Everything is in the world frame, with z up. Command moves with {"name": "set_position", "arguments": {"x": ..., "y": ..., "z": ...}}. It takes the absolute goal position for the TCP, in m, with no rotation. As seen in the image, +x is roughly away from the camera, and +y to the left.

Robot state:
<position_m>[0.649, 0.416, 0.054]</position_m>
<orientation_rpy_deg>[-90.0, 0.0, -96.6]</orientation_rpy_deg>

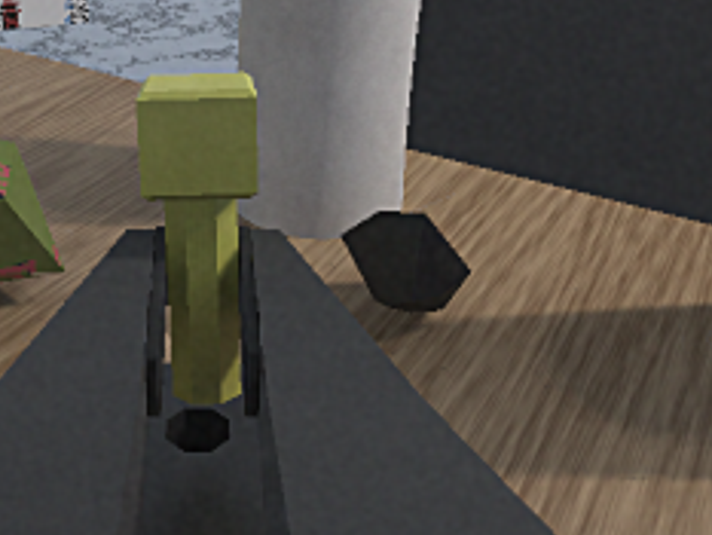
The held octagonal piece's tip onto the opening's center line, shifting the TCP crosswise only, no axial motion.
{"name": "set_position", "arguments": {"x": 0.653, "y": 0.417, "z": 0.054}}
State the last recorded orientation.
[-90.0, 0.0, -96.6]
